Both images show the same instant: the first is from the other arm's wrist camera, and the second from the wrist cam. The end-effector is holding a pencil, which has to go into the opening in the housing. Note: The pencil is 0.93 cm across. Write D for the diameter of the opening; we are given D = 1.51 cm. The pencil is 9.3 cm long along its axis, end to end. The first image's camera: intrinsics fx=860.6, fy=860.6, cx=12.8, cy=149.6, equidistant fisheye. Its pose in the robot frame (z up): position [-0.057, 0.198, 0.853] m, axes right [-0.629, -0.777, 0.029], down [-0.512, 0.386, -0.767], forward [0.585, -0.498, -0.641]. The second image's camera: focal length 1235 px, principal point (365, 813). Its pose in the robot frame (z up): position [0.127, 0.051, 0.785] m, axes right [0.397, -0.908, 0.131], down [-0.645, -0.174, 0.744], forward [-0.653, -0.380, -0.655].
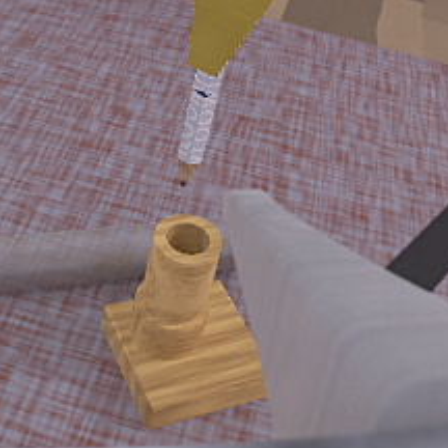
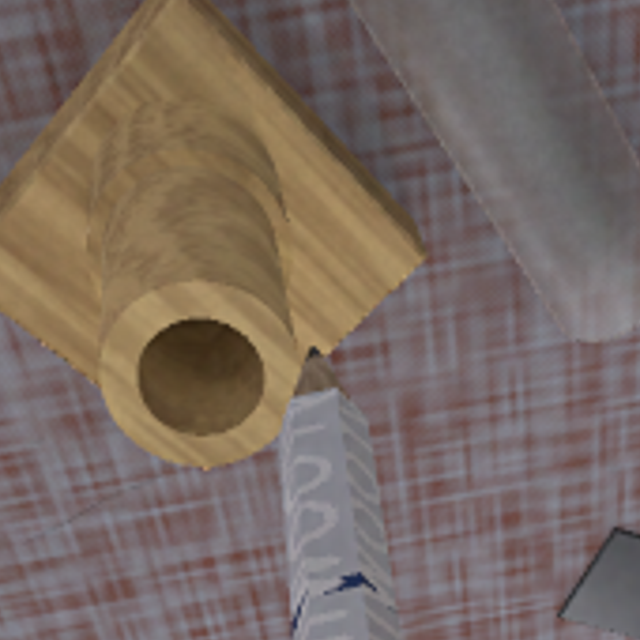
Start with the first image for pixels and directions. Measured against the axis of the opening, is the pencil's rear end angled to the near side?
yes
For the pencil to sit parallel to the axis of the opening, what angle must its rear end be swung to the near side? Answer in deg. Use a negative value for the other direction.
-2.8
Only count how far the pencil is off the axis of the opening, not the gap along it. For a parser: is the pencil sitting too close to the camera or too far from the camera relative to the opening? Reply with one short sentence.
It is too far from the camera.
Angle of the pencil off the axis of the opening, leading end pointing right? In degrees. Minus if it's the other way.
-1.4
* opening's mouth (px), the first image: (188, 238)
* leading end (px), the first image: (182, 186)
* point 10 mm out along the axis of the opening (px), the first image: (193, 217)
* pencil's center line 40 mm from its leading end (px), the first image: (204, 96)
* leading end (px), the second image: (313, 349)
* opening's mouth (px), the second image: (201, 379)
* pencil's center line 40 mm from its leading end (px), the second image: (340, 589)
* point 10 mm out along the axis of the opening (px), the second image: (205, 424)
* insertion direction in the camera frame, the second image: [-0.13, -0.74, 0.65]
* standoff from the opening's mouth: 10.1 mm
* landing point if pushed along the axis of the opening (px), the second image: (304, 306)
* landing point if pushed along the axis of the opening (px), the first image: (177, 208)
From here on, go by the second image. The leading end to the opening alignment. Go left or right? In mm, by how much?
left, 13.1 mm
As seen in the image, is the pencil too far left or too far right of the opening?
Too far right
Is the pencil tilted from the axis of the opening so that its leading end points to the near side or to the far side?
near side
